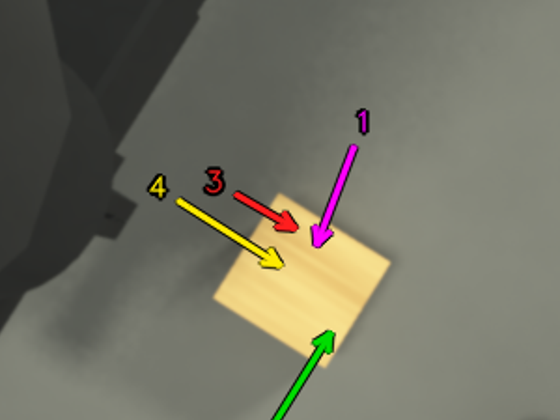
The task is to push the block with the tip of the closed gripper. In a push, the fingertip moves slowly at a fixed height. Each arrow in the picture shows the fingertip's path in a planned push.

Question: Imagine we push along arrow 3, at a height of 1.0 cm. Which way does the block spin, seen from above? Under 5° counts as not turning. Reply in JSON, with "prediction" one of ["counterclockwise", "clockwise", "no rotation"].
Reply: {"prediction": "clockwise"}
